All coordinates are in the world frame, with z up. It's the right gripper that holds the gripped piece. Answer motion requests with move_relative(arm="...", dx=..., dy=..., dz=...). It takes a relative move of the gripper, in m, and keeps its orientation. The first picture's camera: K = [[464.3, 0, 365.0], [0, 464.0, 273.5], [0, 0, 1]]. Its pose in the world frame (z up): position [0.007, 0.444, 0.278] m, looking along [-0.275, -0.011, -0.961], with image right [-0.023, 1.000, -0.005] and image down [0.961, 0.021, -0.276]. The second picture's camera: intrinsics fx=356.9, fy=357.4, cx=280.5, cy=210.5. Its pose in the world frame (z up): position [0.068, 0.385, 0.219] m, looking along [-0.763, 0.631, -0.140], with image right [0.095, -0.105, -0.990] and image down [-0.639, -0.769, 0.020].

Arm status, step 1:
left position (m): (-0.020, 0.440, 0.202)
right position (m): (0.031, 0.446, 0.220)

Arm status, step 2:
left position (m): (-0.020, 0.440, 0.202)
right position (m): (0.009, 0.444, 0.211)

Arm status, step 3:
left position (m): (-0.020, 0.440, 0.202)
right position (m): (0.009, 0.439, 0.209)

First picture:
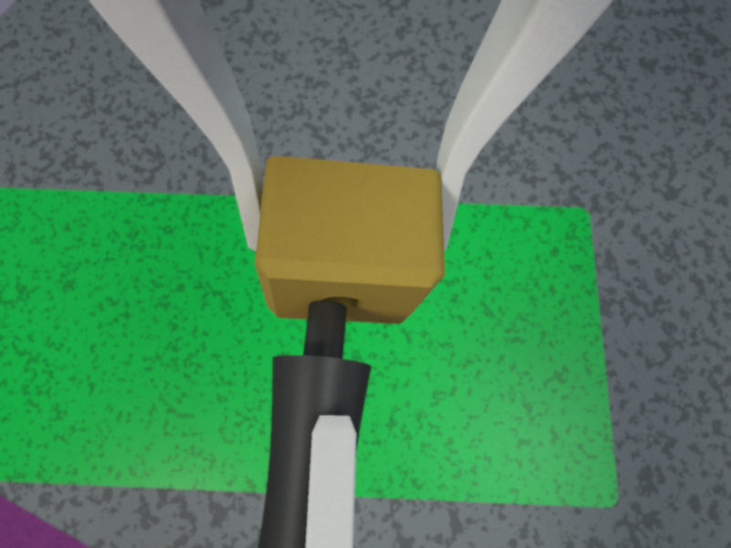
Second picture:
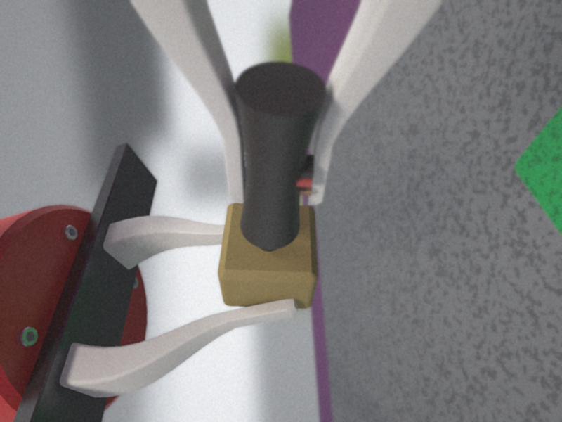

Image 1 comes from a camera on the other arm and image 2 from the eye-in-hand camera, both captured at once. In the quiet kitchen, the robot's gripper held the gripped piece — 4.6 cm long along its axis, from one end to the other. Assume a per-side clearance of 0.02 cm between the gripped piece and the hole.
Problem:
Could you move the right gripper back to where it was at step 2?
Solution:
move_relative(arm="right", dx=0.000, dy=0.005, dz=0.002)
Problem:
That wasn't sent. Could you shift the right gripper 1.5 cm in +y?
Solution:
move_relative(arm="right", dx=0.000, dy=0.015, dz=0.000)
